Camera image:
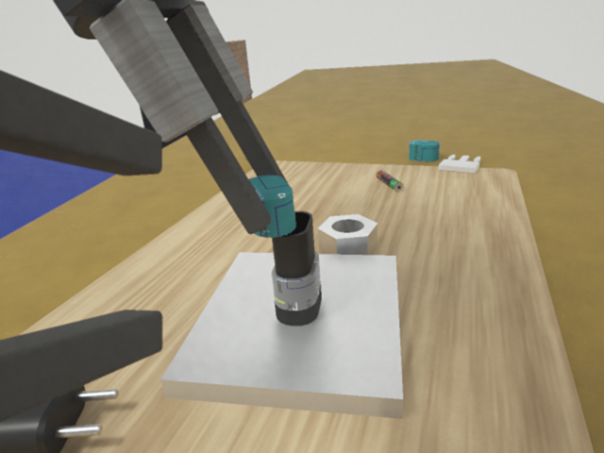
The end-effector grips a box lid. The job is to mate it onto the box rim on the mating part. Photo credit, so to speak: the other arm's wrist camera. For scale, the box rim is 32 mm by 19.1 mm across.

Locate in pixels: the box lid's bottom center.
[270, 222]

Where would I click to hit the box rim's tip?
[292, 223]

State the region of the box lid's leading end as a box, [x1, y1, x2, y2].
[246, 208, 295, 238]

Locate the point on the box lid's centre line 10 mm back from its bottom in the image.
[268, 204]

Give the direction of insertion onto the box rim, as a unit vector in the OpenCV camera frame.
[0.07, 0.90, 0.42]

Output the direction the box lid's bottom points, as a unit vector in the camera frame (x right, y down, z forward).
[0.08, 0.89, 0.45]

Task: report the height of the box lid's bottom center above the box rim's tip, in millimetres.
0.6

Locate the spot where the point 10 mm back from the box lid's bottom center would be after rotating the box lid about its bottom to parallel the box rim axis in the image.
[268, 204]

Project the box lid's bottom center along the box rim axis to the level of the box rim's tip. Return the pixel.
[270, 223]

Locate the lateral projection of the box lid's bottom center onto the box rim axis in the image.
[292, 221]

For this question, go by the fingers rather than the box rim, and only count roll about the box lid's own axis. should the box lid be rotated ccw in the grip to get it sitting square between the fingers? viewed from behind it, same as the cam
no

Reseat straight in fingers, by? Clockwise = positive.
+27.7°

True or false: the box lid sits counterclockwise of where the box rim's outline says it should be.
True.

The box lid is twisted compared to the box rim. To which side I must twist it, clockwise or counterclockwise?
Clockwise

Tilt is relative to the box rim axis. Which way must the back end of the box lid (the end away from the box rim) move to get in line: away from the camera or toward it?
Away from the camera

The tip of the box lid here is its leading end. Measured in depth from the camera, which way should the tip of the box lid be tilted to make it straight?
Toward the camera

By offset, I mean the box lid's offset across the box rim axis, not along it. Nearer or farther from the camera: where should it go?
nearer

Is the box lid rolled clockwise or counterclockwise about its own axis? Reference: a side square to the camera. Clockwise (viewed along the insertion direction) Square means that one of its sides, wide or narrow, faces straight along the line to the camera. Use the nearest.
counterclockwise

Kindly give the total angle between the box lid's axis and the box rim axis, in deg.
1.7
